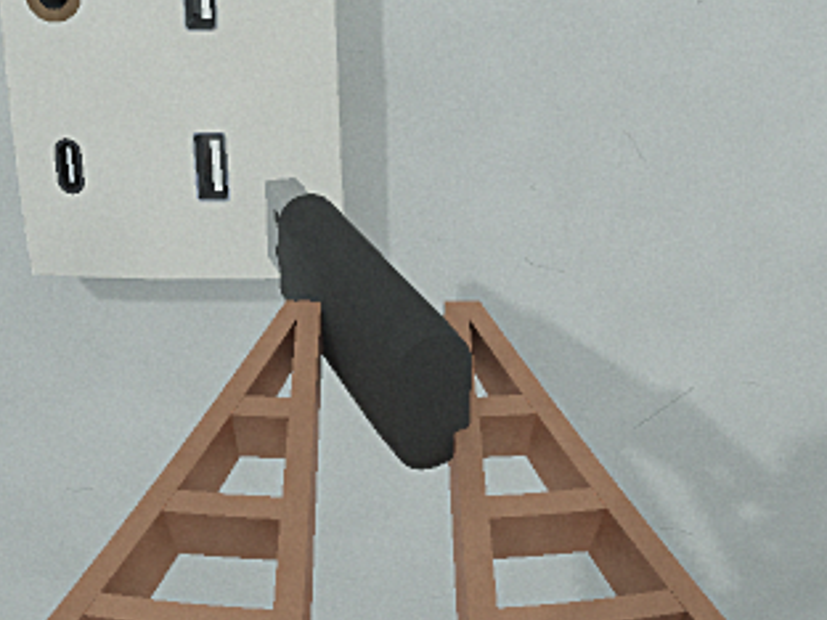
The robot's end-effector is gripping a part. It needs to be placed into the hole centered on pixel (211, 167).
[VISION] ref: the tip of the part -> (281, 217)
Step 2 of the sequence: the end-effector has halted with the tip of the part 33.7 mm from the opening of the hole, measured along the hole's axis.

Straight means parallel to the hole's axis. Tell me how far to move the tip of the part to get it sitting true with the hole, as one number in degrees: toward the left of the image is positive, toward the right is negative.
-16.6°
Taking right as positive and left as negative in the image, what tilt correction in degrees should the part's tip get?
16.6°
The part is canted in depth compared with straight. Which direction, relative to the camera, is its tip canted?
Away from the camera
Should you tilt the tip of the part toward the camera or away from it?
toward
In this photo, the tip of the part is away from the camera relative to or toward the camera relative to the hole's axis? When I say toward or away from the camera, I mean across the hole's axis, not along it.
toward
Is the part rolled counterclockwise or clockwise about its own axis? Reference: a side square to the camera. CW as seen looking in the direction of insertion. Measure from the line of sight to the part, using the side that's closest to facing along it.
clockwise
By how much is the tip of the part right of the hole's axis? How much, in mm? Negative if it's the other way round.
12.1
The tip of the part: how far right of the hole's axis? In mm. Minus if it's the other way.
12.1
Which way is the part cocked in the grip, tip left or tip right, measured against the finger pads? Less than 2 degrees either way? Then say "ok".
left
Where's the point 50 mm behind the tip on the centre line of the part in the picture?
(427, 397)
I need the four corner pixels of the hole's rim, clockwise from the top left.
(193, 134), (223, 134), (228, 200), (199, 200)
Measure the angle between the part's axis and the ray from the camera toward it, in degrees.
26.8 degrees
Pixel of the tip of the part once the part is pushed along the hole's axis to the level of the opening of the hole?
(286, 138)
